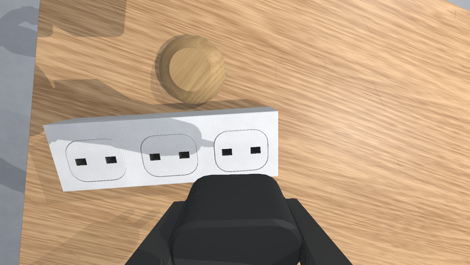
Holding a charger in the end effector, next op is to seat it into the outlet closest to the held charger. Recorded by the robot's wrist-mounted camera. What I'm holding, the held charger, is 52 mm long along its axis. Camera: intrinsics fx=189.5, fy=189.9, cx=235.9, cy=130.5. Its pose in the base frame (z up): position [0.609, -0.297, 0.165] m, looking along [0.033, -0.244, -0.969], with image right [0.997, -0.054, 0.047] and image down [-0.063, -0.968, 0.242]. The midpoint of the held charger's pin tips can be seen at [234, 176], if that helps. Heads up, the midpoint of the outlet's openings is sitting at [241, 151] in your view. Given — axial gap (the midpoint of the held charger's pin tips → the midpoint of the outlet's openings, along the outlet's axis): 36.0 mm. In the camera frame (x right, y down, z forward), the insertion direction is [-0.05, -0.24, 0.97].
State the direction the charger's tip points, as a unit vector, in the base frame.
[0.03, 0.00, -1.00]
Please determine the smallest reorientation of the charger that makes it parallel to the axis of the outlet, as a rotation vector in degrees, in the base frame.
[0, 2, 0]
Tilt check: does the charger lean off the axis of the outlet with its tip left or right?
Right
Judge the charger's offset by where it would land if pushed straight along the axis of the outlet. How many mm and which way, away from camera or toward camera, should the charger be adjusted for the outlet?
1.7 mm toward the camera.
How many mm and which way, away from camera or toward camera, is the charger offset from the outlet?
1.7 mm away from the camera.
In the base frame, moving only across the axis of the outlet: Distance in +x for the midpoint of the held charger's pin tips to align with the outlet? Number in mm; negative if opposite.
6.5
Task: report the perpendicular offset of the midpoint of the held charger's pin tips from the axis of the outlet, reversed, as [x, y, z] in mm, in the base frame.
[6.5, 2.2, 0.0]
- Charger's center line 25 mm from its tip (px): [235, 203]
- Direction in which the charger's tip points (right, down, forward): [-0.02, -0.25, 0.97]
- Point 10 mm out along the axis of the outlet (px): [242, 156]
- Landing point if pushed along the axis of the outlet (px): [233, 154]
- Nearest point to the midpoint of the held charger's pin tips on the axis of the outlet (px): [245, 172]
